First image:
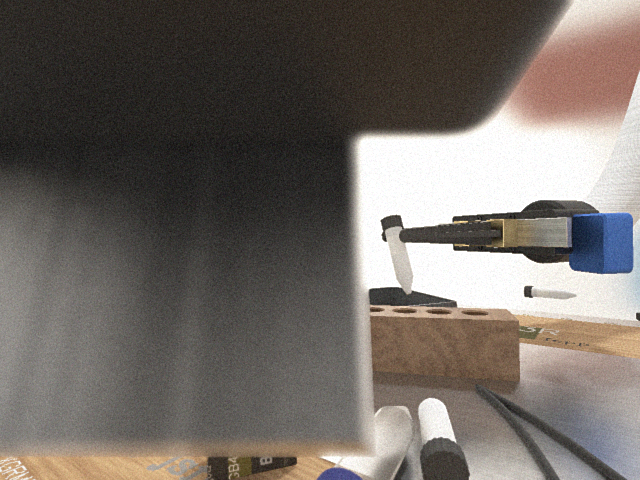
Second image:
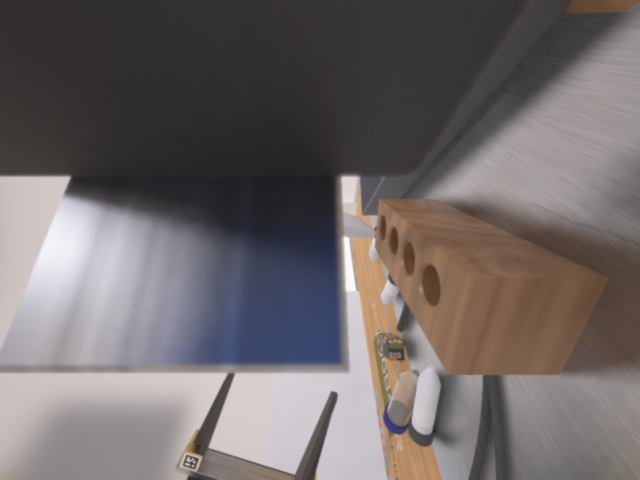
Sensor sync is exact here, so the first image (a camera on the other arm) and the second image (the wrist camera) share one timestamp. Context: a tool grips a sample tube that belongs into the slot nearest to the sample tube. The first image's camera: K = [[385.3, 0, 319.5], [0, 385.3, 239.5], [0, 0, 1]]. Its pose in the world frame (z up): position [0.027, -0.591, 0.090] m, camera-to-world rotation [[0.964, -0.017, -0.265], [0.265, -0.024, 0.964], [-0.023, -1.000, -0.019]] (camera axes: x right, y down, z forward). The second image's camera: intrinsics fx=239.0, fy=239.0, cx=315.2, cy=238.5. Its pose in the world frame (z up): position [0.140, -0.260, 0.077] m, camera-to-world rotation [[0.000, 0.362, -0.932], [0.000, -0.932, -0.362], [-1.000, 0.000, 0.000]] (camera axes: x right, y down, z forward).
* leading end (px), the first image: (408, 293)
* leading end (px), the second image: (375, 234)
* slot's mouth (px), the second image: (392, 241)
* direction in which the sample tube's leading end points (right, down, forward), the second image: [0.94, 0.32, -0.12]
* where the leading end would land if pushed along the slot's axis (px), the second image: (395, 234)
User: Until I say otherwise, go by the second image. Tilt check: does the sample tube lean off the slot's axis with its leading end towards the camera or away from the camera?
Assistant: towards
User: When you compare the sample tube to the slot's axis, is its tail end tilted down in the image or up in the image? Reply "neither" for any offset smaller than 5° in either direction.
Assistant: up
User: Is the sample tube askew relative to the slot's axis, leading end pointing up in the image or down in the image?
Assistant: down
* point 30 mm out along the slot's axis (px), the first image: (404, 268)
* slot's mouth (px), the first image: (405, 310)
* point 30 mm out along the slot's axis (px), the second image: (340, 241)
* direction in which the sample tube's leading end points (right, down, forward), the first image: [0.17, 0.94, -0.29]
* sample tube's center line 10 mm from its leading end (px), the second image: (357, 229)
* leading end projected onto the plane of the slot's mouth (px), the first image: (409, 309)
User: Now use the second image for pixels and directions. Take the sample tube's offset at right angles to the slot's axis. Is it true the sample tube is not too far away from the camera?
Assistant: Yes
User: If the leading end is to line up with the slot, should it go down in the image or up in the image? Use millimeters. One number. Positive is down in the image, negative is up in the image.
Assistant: 3.7
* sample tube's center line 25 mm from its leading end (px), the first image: (400, 260)
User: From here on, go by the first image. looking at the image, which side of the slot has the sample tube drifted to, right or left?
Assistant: right
